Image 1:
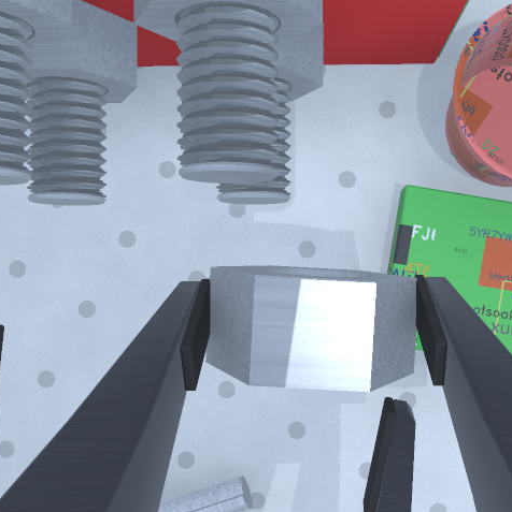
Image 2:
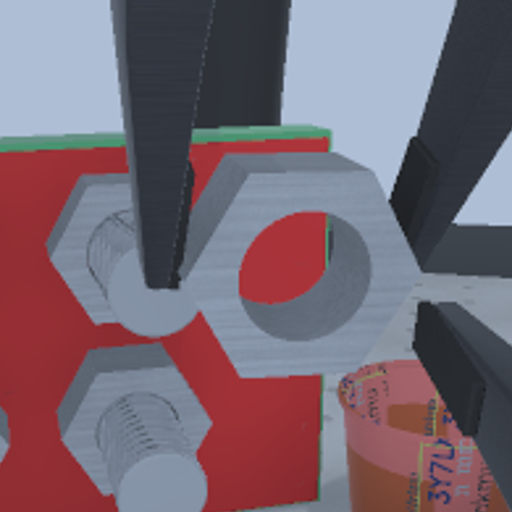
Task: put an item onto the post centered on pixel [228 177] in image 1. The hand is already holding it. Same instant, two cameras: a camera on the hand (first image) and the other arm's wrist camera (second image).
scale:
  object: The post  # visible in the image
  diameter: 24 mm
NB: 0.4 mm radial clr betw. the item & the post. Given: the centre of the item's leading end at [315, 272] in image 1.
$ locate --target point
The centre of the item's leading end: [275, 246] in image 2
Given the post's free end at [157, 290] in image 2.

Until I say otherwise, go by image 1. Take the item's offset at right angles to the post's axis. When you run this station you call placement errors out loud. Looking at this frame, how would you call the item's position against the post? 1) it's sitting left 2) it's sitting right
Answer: 2

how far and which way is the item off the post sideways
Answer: 19.1 mm right
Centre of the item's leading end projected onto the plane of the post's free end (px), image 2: [243, 225]
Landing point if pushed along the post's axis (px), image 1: [314, 167]
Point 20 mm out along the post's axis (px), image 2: [176, 317]
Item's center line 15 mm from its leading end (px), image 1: [311, 342]
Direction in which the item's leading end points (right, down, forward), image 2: [-0.14, -0.31, 0.94]

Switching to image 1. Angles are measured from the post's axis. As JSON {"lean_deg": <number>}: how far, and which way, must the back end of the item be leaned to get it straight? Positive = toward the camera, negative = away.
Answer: {"lean_deg": 3.1}

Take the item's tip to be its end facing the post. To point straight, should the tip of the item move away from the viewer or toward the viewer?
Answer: away
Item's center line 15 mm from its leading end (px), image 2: [296, 269]
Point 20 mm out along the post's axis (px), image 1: [229, 262]

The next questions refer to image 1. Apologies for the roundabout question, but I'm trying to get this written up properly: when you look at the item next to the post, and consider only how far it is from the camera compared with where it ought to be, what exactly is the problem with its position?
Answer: It's too close to the camera

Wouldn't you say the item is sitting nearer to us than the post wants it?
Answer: Yes
